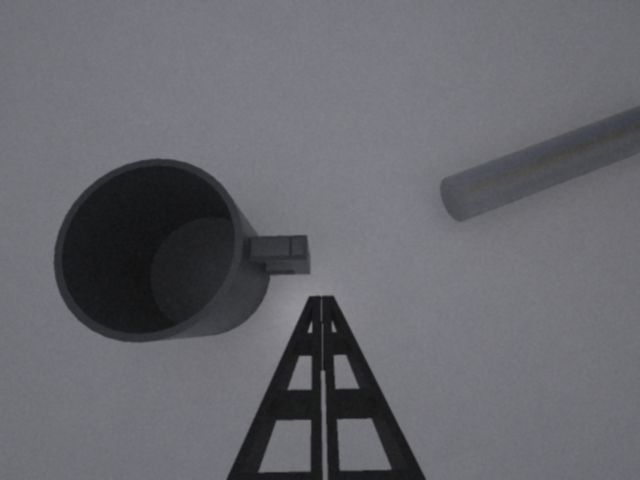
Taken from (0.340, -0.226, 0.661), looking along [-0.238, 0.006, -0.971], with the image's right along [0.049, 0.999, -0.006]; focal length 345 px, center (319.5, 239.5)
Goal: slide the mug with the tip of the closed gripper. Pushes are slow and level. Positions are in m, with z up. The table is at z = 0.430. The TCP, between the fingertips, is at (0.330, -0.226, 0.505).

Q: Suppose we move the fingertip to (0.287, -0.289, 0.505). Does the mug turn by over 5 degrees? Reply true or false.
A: true

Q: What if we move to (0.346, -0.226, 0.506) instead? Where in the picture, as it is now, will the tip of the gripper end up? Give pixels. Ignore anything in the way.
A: (323, 339)

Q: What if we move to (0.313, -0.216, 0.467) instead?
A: (338, 274)
